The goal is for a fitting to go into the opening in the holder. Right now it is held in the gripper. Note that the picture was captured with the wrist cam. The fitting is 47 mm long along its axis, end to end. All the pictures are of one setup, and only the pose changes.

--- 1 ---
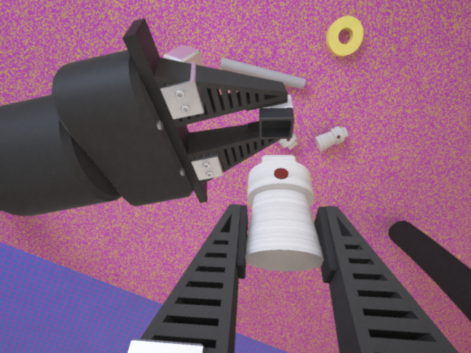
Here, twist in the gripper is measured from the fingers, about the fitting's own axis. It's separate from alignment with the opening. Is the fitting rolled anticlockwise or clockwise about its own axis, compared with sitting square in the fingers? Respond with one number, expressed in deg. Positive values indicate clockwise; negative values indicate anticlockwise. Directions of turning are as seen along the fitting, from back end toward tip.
0.0
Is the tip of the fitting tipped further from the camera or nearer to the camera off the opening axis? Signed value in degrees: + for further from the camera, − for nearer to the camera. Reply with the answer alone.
0.0
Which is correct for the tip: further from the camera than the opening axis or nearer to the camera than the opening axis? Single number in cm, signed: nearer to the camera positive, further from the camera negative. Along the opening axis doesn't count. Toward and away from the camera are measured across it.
0.00
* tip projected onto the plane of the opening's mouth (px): [276, 129]

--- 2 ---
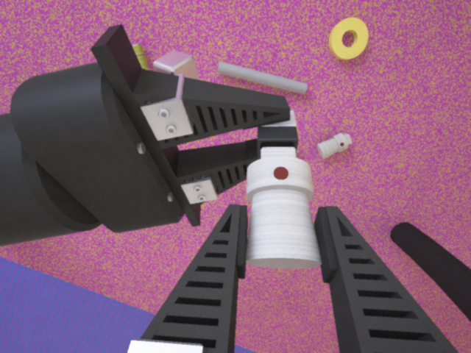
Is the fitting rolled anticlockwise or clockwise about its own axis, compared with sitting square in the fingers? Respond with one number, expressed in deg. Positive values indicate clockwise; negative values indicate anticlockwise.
0.1
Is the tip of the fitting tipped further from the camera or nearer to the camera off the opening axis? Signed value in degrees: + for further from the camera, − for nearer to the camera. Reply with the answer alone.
-11.6
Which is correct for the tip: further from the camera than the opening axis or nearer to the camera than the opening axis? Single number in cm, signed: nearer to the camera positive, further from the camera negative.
0.22
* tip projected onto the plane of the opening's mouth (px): [277, 147]

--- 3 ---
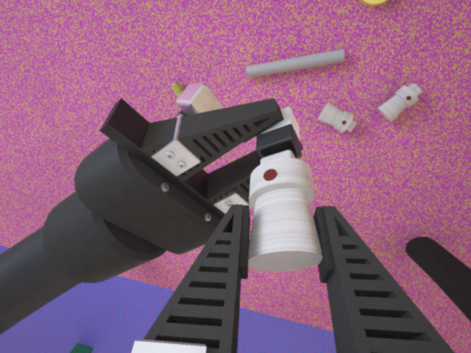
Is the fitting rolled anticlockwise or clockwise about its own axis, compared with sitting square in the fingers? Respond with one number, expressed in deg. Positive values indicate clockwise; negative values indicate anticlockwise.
-24.9
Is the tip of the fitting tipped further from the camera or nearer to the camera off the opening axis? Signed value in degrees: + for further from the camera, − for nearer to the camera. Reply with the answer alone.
0.4
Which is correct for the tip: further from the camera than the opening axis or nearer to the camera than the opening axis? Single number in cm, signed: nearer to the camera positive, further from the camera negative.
-0.01
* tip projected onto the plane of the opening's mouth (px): [278, 153]

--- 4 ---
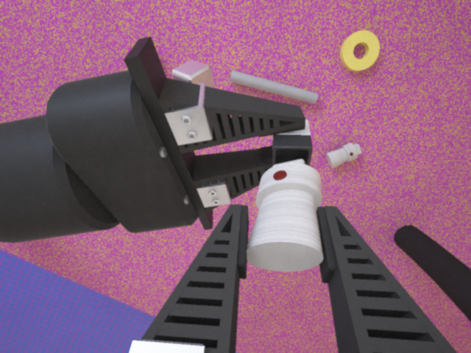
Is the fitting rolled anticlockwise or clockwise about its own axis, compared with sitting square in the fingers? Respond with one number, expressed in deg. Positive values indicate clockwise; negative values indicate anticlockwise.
-21.4
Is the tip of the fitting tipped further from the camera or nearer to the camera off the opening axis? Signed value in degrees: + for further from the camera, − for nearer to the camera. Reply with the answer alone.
6.4
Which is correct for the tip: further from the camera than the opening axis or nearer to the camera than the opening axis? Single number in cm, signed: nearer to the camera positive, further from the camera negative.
-0.17
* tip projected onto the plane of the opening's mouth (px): [290, 161]

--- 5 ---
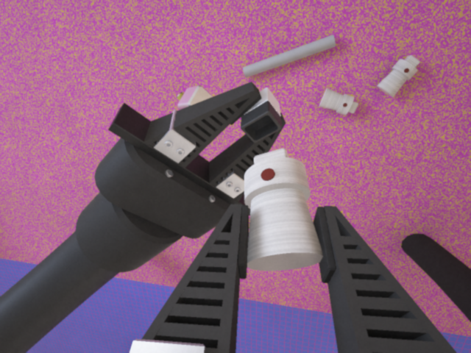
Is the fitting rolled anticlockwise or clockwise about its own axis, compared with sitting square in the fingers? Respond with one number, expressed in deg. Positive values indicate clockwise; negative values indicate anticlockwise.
-19.0
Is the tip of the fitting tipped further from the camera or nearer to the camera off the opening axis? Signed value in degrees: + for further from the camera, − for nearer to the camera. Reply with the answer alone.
-3.2
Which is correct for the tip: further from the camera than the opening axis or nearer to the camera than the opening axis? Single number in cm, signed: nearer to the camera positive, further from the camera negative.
0.20
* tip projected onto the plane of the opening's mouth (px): [270, 124]

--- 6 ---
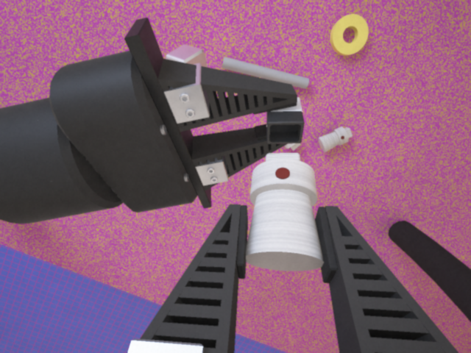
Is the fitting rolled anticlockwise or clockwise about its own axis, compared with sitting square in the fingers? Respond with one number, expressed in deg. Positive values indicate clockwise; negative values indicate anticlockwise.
-4.2
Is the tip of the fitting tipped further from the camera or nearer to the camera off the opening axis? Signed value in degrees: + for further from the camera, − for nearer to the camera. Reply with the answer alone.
-2.3
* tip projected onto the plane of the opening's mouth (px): [280, 133]
